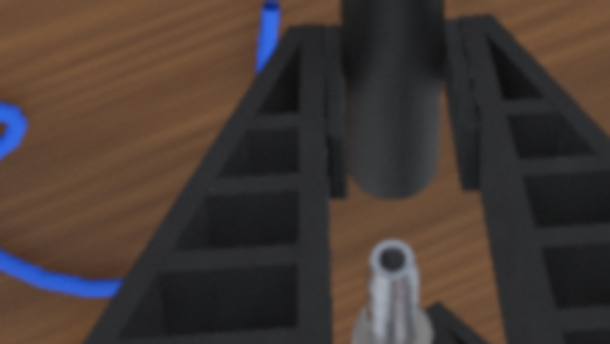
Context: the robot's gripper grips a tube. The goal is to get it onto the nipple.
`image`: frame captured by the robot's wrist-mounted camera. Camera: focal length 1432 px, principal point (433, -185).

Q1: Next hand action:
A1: Move the tube 1.7 mm towards the camera. Then guide it straight on.

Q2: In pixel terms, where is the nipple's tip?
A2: (392, 259)

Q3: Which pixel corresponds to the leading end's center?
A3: (392, 160)

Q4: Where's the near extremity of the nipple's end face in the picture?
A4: (392, 279)

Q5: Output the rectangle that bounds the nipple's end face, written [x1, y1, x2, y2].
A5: [371, 239, 413, 279]

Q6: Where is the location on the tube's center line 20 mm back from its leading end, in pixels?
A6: (392, 71)

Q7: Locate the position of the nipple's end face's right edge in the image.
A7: (413, 259)

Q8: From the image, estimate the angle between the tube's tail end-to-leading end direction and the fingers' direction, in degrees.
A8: 65.8

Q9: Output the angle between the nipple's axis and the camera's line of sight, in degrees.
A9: 27.2

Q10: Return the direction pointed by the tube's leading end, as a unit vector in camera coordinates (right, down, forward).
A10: [-0.02, 0.70, 0.71]

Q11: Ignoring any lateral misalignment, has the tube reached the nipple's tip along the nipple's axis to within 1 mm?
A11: no

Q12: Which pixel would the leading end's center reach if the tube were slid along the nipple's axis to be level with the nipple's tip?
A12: (392, 247)

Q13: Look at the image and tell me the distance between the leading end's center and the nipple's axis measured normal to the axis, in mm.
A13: 1.7
